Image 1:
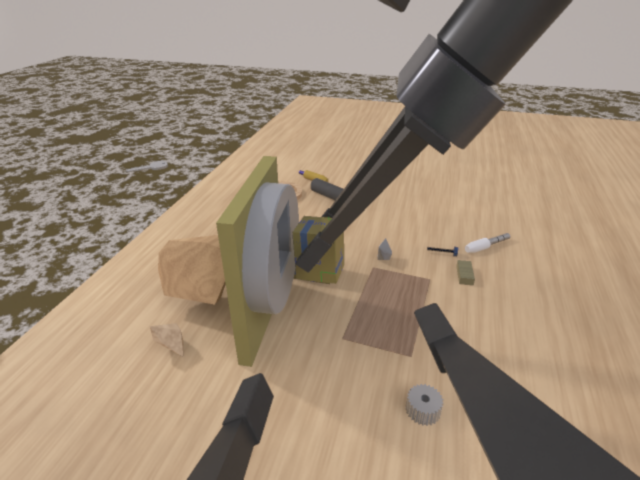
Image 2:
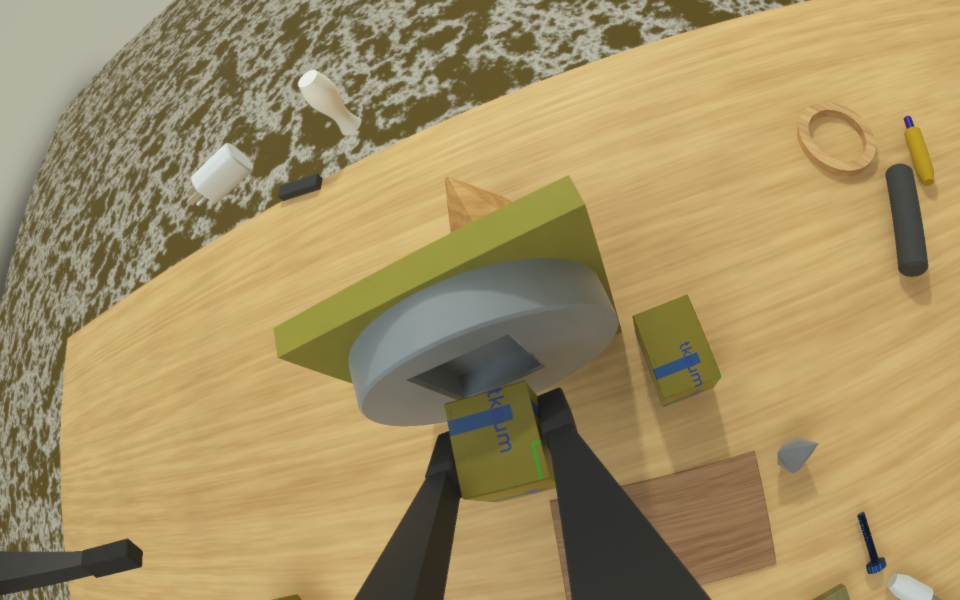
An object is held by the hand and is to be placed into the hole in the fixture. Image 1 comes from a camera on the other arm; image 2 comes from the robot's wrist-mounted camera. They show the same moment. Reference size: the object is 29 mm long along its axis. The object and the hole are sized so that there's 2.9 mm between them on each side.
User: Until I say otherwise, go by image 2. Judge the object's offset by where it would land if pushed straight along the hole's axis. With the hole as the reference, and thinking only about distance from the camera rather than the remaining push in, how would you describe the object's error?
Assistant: Further from the camera than the target

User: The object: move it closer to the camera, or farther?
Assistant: Closer

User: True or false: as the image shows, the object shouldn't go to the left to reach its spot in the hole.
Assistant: False

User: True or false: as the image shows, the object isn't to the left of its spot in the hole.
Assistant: True

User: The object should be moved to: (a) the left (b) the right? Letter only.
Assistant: a

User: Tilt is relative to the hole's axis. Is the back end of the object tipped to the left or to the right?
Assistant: left

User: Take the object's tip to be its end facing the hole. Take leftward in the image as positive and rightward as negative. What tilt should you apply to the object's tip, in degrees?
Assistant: 6°

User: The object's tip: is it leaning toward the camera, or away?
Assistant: away
